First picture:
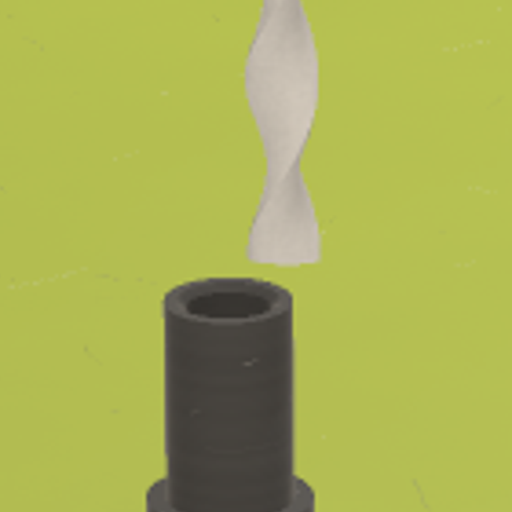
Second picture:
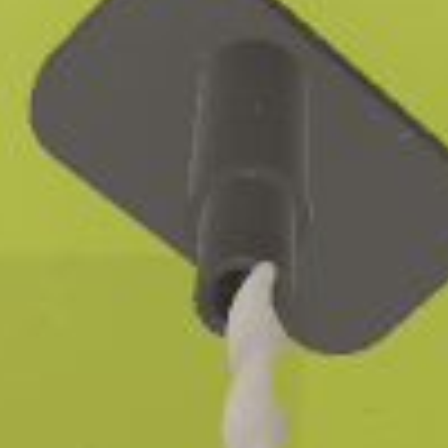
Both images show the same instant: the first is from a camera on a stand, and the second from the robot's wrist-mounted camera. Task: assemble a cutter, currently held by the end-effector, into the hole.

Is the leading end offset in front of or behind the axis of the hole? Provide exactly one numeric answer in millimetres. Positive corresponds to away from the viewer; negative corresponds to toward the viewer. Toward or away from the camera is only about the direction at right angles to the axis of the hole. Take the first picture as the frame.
-0.3
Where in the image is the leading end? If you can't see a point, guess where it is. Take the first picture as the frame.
(283, 258)
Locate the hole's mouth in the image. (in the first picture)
(228, 300)
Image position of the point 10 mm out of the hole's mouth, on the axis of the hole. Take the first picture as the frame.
(227, 205)
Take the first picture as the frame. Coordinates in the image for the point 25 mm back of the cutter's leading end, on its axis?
(281, 20)
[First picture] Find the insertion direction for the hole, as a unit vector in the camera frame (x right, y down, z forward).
[0.02, 0.93, 0.37]
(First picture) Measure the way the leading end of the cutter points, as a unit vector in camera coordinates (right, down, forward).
[0.03, 0.92, 0.38]
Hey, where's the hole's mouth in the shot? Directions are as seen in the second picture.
(244, 300)
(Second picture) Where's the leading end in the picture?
(258, 284)
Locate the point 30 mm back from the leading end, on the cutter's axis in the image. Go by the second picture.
(255, 427)
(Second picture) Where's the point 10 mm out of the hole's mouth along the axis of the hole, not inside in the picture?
(242, 343)
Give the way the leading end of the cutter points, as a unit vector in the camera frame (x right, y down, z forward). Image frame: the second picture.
[-0.05, -0.61, 0.79]
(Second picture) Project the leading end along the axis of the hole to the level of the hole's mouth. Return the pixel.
(258, 265)
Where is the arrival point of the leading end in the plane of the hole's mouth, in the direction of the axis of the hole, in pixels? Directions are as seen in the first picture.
(284, 300)
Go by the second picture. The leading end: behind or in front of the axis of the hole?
In front
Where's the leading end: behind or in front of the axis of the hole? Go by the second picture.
In front
